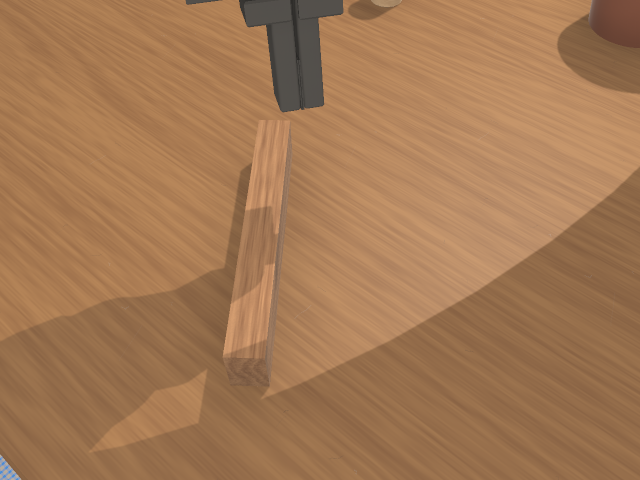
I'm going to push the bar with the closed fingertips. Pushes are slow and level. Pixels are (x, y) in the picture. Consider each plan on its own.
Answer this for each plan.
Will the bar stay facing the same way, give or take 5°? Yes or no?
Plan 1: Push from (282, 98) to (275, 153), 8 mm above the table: Yes
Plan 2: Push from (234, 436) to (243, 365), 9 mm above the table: Yes
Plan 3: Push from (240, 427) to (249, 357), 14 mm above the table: Yes
